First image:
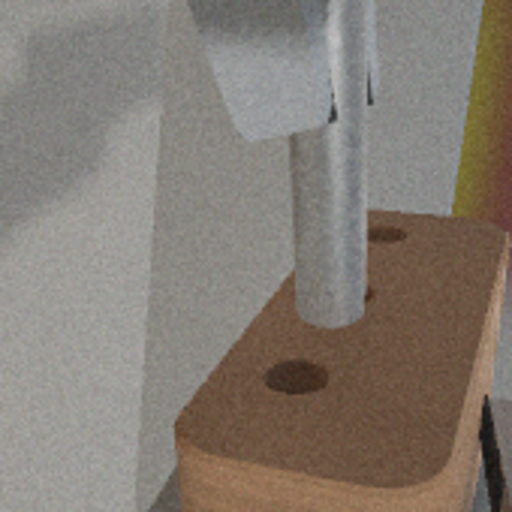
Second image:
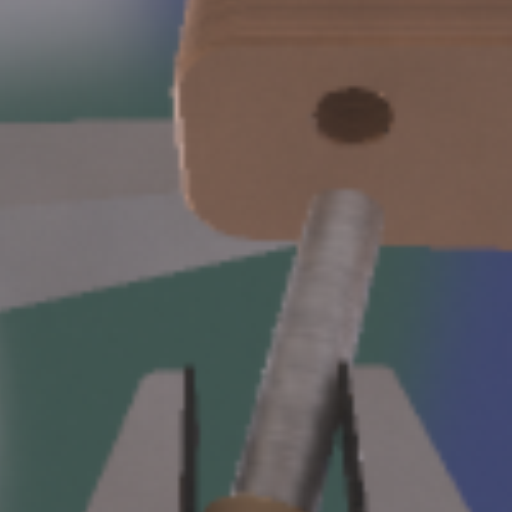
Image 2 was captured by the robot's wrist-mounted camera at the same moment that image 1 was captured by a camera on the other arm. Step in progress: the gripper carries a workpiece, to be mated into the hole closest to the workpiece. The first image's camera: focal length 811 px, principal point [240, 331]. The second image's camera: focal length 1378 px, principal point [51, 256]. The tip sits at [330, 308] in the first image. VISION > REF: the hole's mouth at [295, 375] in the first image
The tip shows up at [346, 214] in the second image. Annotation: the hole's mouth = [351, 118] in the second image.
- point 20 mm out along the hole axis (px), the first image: [295, 219]
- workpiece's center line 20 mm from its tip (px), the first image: [327, 142]
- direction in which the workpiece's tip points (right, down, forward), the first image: [0.08, 0.81, 0.58]
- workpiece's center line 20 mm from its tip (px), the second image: [307, 369]
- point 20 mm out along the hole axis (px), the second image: [344, 263]
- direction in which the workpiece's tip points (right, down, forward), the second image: [0.31, -0.75, 0.59]
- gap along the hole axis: 10 mm
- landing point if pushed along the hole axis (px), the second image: [350, 146]
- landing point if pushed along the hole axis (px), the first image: [329, 381]
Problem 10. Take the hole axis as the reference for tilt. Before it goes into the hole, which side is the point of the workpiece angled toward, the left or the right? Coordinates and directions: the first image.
It's angled toward the right.
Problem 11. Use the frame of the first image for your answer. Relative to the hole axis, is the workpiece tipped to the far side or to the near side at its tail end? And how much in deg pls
7.8 deg to the near side
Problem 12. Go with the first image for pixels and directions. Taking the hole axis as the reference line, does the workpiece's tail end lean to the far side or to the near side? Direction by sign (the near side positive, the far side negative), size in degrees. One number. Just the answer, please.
7.8
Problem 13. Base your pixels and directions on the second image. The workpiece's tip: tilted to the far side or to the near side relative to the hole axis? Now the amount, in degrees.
0.3 deg to the near side
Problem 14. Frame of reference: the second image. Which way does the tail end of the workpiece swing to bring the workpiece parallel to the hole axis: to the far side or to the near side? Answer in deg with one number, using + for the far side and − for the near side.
-0.3
